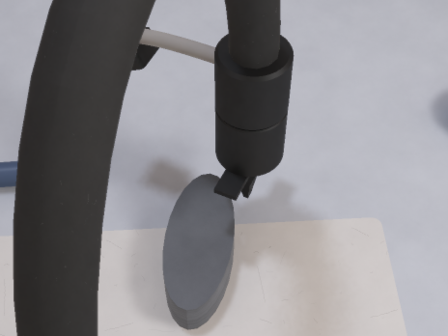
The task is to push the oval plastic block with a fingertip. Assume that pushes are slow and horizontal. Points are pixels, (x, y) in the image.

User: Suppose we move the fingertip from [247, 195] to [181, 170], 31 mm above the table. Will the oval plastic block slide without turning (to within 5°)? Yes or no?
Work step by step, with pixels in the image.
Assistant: In the image, it goes mostly left.
The center of mass is at [199, 248]. Projected to the push's height, it's at [199, 242].
The push's line passes above the center of mass.
Pushing left, above the center of mass, turns it counterclockwise.
Answer: No
